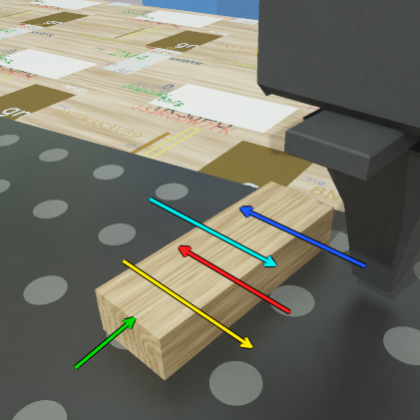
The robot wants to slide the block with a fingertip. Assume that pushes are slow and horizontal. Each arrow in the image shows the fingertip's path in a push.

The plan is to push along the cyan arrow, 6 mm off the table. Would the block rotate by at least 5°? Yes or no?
Yes
